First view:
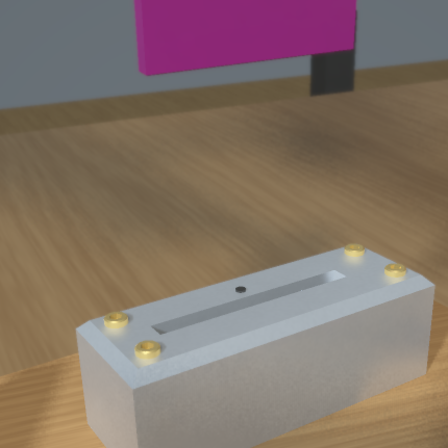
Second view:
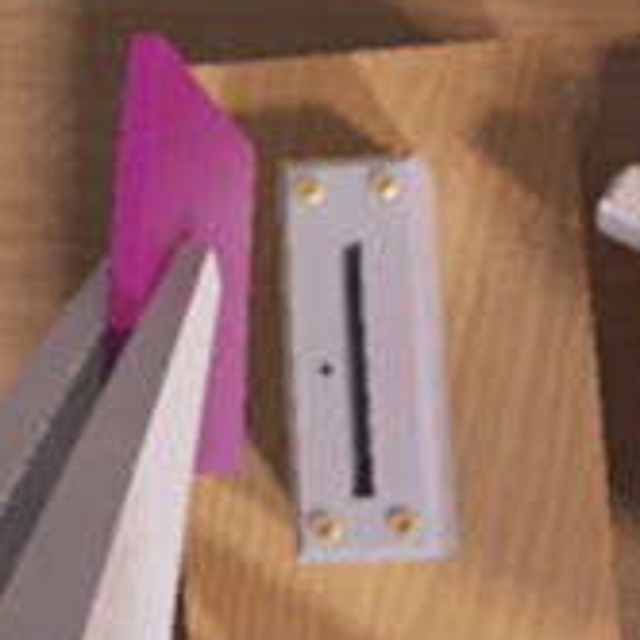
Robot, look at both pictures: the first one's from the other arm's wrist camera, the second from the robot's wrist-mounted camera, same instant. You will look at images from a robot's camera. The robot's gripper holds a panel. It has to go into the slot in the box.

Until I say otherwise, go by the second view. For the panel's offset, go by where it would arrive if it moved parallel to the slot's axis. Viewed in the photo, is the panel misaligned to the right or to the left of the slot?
Left
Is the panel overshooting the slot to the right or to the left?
left
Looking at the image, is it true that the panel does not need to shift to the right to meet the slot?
No
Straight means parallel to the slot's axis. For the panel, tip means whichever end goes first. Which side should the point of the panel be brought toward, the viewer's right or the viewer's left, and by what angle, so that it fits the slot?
The viewer's right, 3°
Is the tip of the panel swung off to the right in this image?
No.
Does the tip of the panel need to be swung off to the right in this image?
Yes.
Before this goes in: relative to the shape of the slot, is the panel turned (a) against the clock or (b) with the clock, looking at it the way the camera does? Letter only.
b
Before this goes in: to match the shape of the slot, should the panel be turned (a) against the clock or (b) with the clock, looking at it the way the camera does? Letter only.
a
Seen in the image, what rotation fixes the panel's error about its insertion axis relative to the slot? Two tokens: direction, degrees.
anticlockwise 4
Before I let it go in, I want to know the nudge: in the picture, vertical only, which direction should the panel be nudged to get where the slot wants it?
Down
